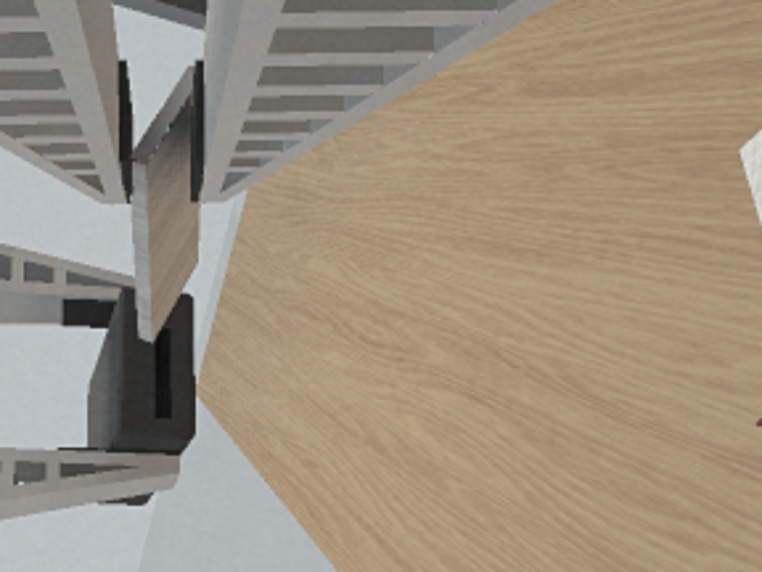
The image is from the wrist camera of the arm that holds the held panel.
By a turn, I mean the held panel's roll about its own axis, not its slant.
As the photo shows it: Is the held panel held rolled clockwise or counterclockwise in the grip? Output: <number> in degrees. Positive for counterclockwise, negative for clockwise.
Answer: -27
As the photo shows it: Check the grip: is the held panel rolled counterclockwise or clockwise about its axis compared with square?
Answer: clockwise
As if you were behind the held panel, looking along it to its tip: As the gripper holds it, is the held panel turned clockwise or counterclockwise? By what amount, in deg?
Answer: clockwise, 27 degrees
